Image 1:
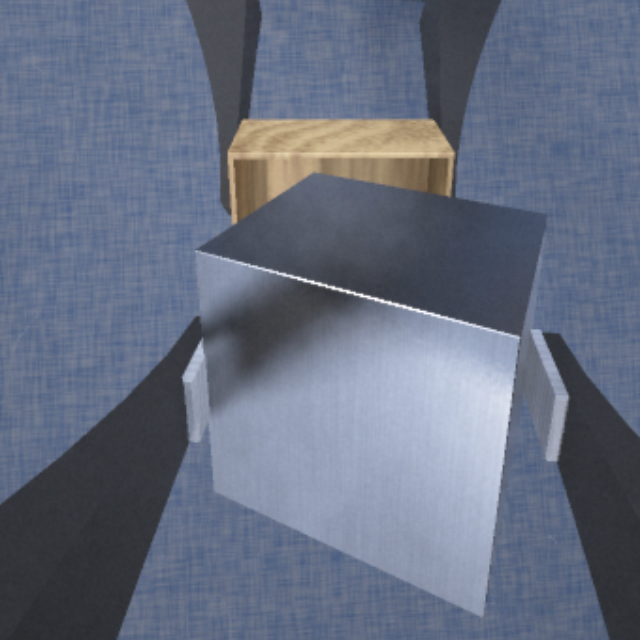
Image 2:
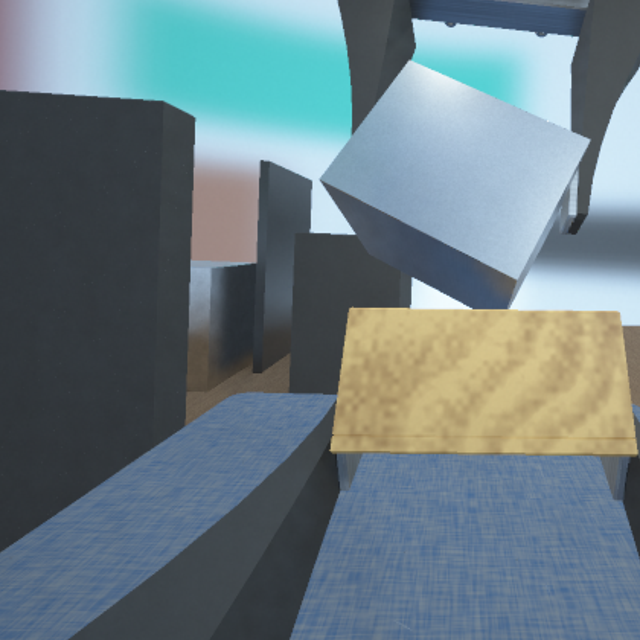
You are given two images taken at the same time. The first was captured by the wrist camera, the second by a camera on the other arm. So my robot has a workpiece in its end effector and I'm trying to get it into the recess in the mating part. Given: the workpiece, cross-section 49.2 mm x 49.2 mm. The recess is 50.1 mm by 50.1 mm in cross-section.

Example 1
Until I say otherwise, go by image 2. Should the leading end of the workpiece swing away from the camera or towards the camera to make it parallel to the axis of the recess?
towards
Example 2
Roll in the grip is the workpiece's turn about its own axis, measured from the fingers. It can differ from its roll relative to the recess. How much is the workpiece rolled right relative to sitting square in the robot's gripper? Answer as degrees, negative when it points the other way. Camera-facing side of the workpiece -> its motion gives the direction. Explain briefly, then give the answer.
Across its leading end, its midline runs from (348,224) to (507,307)
Square in the fingers, that would run from (348,224) to (507,307)
So it's rolled about 0°
Answer: 0
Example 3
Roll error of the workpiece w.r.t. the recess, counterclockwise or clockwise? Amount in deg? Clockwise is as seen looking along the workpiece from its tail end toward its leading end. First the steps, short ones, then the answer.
Across its leading end, its midline runs from (348,224) to (507,307)
Matched to the recess, that would run from (349,224) to (507,306)
So it's rolled about 1° counterclockwise
Answer: counterclockwise, 1°
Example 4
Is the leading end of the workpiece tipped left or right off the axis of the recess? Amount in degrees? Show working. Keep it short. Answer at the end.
Leading end at (425,264)
30 mm back along its center line: (478,177)
If it were straight, that would be at (431,169)
The difference has a component of 47.1 px right
At about 3.43 px/mm, that's 47.1 / 3.43 = 13.7 mm
Its tail end leans asin(13.7 / 30) = 27° that way, so its leading end points left
Answer: left, 27°
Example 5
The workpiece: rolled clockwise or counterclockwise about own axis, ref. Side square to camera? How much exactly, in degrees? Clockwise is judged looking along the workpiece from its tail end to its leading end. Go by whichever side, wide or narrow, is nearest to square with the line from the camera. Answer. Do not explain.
clockwise, 14°
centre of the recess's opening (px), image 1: (341,251)
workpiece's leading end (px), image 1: (414,296)
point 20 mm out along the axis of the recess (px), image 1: (344,303)
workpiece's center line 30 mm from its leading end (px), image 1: (359,390)
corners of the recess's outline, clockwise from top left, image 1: (233,158), (449,158), (433,331), (244,336)
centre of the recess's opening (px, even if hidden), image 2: (482,336)
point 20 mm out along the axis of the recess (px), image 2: (482,262)
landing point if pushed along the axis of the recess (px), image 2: (421,335)
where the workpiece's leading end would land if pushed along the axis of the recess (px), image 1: (402,248)
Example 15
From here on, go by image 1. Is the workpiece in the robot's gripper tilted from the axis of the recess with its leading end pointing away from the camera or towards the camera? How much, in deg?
away, 8°
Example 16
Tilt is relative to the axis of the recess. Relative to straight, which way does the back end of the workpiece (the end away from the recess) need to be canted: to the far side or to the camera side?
Far side
